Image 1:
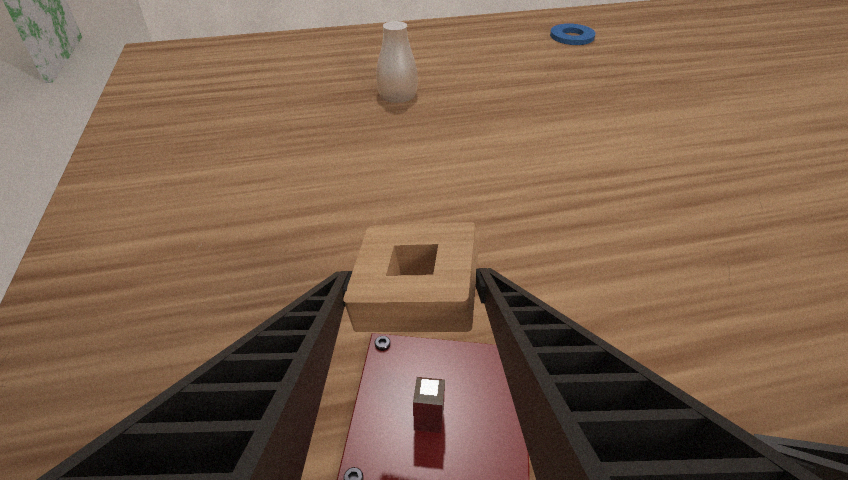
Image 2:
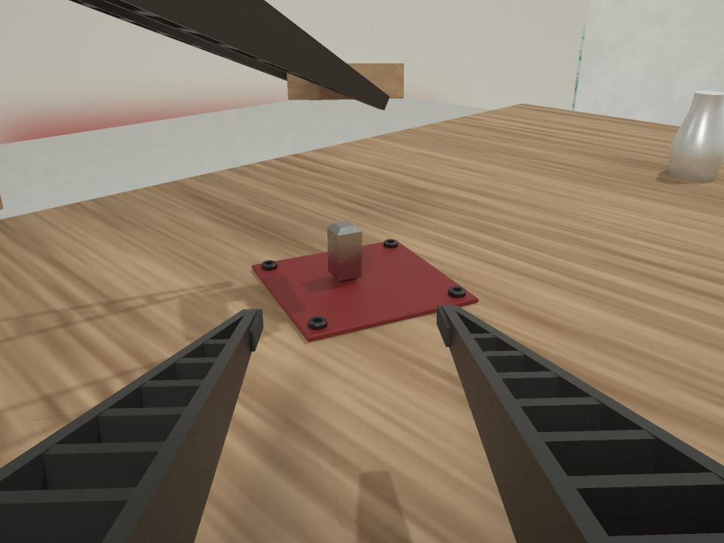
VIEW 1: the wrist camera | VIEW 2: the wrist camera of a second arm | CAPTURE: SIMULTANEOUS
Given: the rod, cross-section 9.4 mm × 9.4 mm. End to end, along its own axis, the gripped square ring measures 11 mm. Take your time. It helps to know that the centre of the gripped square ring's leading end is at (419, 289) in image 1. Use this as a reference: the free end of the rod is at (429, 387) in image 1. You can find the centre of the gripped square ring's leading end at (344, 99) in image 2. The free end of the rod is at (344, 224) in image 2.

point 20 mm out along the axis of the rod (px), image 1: (429, 349)
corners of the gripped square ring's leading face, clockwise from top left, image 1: (375, 254), (478, 251), (472, 333), (352, 332)
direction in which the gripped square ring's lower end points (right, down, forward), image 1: [0.14, 0.78, 0.61]
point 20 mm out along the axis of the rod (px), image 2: (343, 169)
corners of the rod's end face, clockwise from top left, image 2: (334, 222), (348, 220), (354, 225), (340, 227)
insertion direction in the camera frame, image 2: [0.00, 0.91, 0.42]
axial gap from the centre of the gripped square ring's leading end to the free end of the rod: 43.2 mm
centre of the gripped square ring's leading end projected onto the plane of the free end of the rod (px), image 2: (345, 220)
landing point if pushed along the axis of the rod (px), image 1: (420, 381)
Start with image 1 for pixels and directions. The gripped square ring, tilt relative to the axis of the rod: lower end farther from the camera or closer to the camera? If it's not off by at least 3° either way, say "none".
closer
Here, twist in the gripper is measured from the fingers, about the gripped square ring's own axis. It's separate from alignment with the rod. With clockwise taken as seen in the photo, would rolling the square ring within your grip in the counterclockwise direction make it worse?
No
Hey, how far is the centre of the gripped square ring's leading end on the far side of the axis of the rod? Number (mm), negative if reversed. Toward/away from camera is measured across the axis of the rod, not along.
+2.1
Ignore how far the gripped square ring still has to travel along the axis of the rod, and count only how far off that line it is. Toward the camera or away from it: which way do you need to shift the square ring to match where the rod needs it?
Toward
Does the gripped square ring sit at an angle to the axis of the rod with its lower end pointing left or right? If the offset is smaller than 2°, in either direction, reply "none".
right
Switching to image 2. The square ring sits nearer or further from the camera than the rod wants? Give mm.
Further, 3.6 mm.
